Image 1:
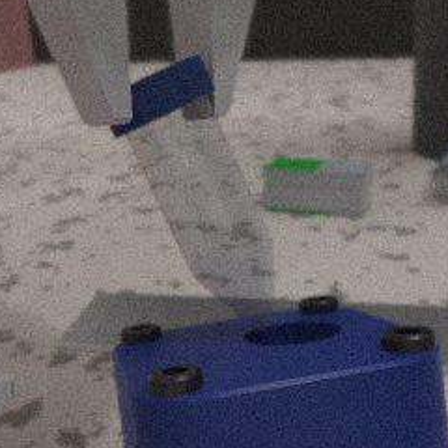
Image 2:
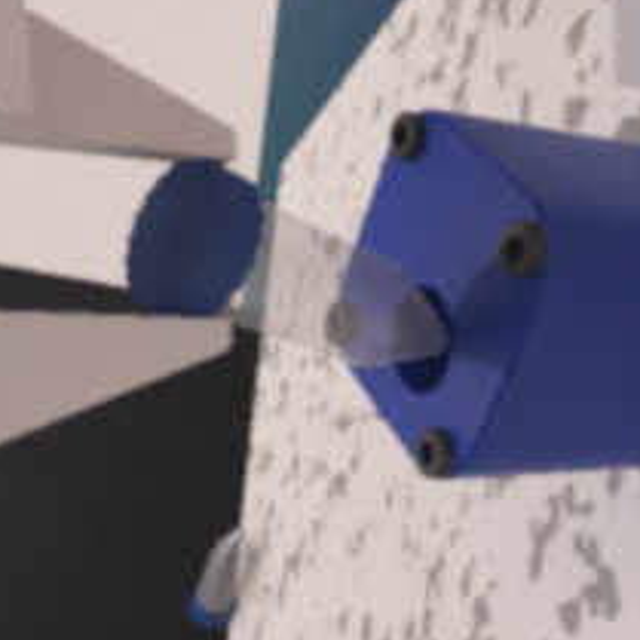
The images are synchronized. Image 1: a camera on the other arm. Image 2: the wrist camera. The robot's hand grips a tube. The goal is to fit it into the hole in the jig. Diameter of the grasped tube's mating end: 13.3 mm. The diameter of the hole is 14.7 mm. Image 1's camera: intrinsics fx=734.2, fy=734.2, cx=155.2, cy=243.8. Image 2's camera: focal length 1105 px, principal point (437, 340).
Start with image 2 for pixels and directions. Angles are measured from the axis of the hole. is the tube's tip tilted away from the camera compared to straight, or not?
yes
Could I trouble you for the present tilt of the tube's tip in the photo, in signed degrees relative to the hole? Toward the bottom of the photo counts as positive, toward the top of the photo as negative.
+15.2°
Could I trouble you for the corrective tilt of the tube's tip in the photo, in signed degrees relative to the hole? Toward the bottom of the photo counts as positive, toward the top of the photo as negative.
-15.2°
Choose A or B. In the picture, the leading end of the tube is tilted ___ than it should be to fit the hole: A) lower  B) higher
A
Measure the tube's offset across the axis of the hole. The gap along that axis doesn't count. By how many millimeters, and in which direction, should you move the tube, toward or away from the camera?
5.2 mm away from the camera
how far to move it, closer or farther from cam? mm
farther, 5.2 mm
